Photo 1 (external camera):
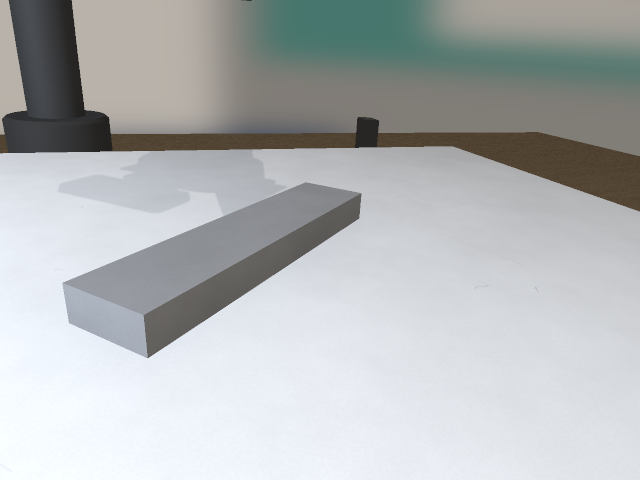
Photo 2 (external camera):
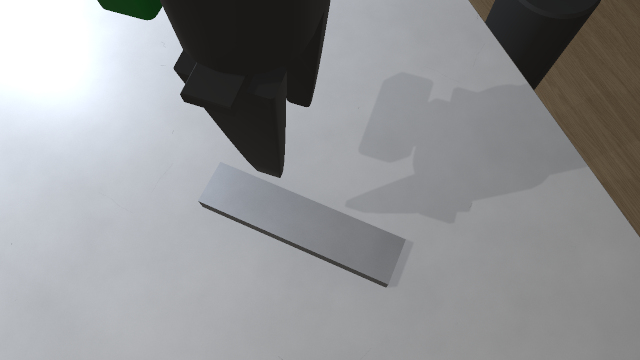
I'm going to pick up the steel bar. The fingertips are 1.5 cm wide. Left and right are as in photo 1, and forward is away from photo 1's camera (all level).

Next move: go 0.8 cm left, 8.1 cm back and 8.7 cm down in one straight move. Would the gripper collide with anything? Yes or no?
No
